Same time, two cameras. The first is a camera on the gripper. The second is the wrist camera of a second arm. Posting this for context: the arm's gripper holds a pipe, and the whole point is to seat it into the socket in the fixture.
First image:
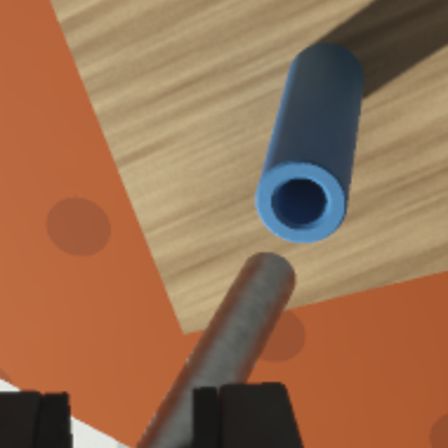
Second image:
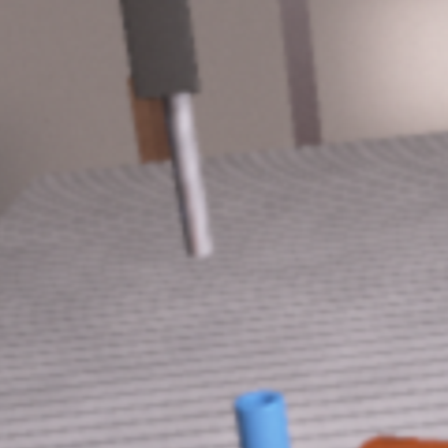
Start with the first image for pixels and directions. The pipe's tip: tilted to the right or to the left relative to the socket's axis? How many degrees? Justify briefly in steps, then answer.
Tip at x=268, y=277
30 mm back along its center line: x=192, y=415
If it were straight, that would be at x=236, y=420
The difference has a component of 44.9 px to the left
At about 10.24 px/mm, that's 44.9 / 10.24 = 4.4 mm
Its rear end leans asin(4.4 / 30) = 8° that way, so its tip points to the right
=> 8° right

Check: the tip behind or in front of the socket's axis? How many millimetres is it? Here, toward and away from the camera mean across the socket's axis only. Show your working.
The first image: tip at x=268, y=277, socket at x=301, y=203
The second image: tip at x=199, y=251, socket at x=258, y=399
Let g be the gap along the axis, d the offset away from the first image's camera, and s the offset to the right in the first image
s ≈ -2.1 mm
In the first image it looks 9.1 mm out along the axis: 0.43 g + 0.9 d + 0.01 s = 9.1
In the second image it looks 37.1 mm out along the axis: 0.93 g - 0.07 d + 0.35 s = 37.1
Solving: g = 40.0 mm, d = -9.0 mm
=> 9.0 mm in front

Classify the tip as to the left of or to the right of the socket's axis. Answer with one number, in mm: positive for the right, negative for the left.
-2.1
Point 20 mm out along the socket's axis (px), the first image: x=288, y=268
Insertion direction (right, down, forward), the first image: [0.09, -0.43, 0.90]
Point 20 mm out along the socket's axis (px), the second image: x=248, y=324
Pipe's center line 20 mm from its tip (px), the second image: x=187, y=171
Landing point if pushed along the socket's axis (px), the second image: x=222, y=404
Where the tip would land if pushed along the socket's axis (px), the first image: x=299, y=142
